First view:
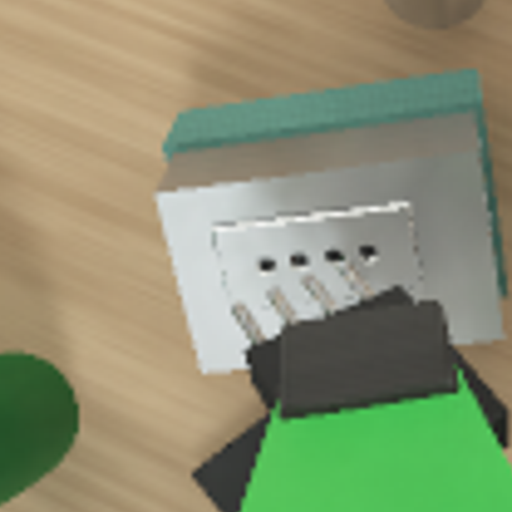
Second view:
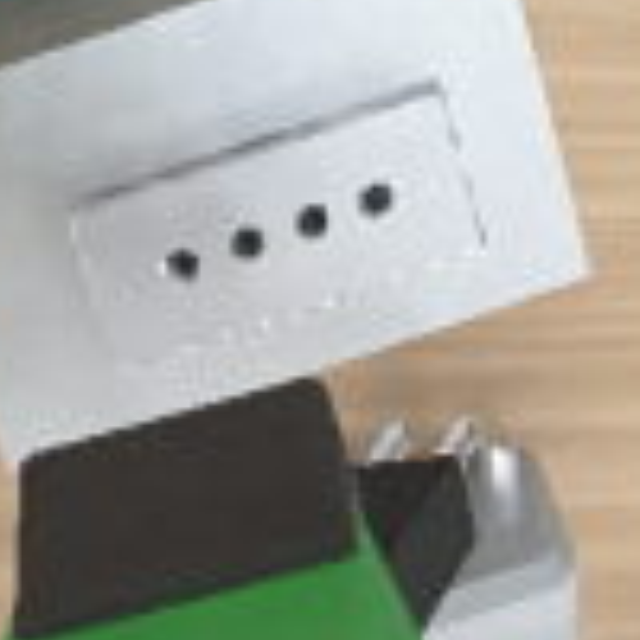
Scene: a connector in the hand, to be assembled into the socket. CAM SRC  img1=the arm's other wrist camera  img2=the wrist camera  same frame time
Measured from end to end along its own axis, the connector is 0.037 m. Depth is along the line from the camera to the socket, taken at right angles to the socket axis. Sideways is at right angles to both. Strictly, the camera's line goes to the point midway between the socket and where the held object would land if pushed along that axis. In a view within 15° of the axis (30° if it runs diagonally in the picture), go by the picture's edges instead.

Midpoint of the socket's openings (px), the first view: x=317, y=260
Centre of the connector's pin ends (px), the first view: x=291, y=286
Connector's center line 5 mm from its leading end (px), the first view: x=306, y=308
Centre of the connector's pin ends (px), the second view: x=366, y=440
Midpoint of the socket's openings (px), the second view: x=280, y=234
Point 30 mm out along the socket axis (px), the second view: x=359, y=427
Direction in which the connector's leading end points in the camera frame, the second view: [0.43, -0.28, 0.86]
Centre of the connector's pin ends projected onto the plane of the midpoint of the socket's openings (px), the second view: x=313, y=311
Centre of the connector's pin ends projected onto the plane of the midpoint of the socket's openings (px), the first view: x=304, y=217

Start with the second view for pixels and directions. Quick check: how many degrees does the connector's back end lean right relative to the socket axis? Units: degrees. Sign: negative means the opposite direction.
-26

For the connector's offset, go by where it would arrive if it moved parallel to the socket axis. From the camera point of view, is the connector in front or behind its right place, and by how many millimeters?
Behind, 7.2 mm

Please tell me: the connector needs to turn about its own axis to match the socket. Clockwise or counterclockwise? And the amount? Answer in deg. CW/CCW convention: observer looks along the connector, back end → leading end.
0°

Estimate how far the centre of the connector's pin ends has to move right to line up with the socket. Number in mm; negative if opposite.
-0.1

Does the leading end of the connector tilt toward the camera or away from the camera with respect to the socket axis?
Away

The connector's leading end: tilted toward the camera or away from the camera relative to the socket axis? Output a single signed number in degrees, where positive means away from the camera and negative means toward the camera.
14
